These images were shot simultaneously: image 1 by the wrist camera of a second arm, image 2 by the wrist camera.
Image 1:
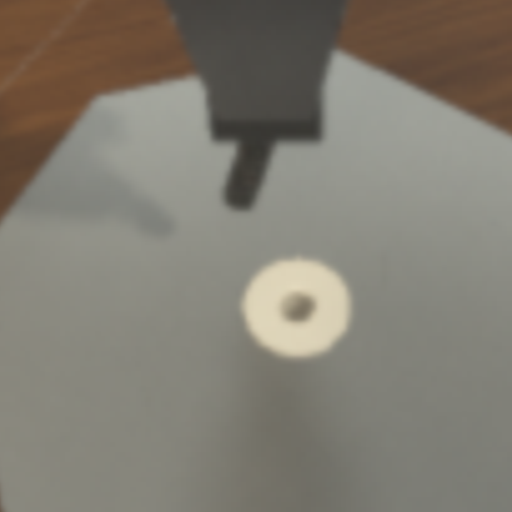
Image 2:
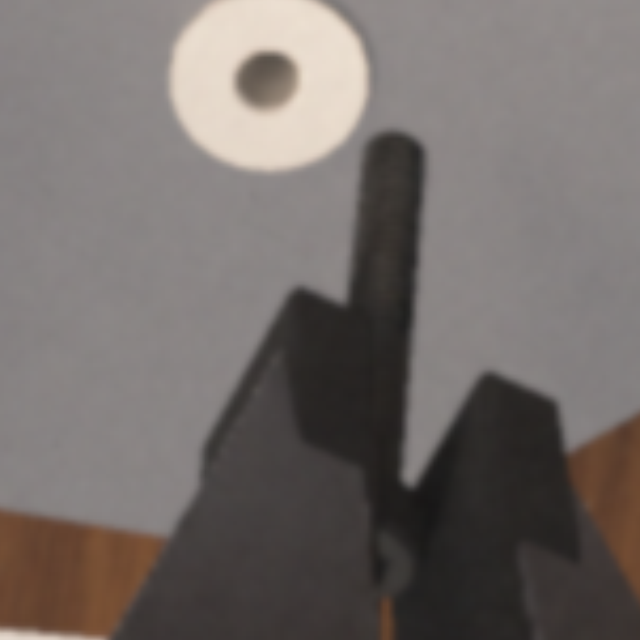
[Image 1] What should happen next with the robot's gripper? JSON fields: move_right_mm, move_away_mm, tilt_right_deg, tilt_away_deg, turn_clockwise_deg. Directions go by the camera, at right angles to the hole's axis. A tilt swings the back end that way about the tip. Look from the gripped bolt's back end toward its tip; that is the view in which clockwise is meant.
{"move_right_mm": 8.1, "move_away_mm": -6.7, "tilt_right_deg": -13, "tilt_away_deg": 1, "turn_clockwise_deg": 0}
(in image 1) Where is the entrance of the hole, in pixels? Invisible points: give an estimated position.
(296, 305)
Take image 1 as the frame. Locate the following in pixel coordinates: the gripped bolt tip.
(239, 197)
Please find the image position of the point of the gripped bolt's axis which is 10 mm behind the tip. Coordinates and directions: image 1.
(252, 157)
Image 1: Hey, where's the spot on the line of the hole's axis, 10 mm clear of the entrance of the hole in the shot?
(296, 271)
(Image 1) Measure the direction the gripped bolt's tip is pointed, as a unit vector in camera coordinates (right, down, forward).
[-0.23, 0.30, 0.93]
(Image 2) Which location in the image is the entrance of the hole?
(269, 82)
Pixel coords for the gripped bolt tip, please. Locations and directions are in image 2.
(394, 154)
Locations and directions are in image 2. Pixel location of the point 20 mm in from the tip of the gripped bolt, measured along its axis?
(375, 359)
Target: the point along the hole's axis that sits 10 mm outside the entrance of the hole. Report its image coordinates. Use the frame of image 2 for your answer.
(269, 144)
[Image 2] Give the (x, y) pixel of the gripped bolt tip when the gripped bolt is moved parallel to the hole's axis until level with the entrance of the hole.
(382, 30)
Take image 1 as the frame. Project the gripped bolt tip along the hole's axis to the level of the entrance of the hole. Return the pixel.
(243, 269)
